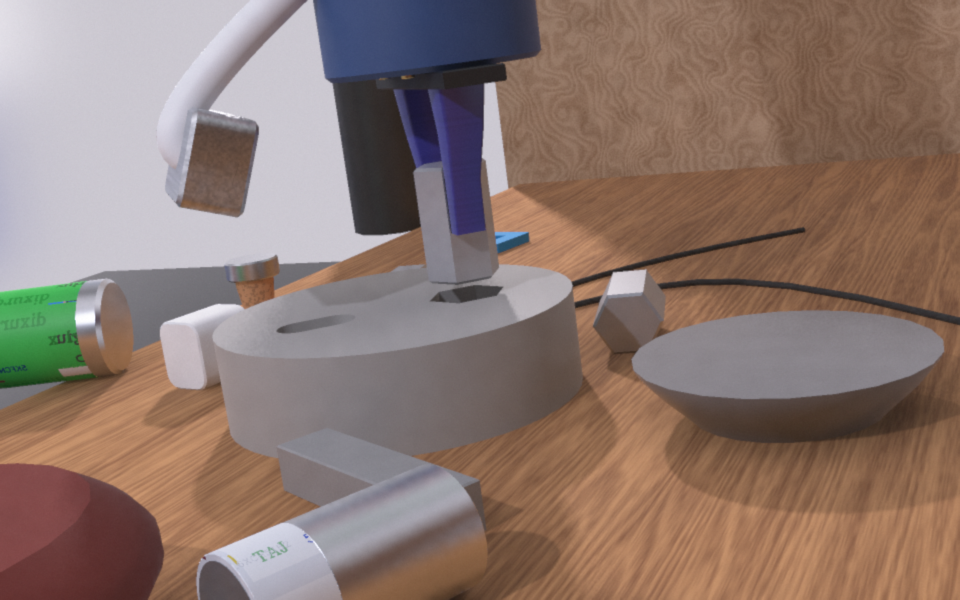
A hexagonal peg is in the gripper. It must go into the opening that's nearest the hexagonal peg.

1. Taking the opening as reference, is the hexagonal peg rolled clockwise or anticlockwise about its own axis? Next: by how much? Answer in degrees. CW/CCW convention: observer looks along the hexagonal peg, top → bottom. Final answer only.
0°
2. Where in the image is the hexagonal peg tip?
(464, 277)
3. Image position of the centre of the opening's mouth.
(467, 293)
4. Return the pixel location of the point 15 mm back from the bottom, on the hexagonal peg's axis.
(459, 239)
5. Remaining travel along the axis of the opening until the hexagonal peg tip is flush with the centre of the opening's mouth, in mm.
6.8 mm
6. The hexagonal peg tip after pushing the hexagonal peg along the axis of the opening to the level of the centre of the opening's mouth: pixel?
(467, 293)
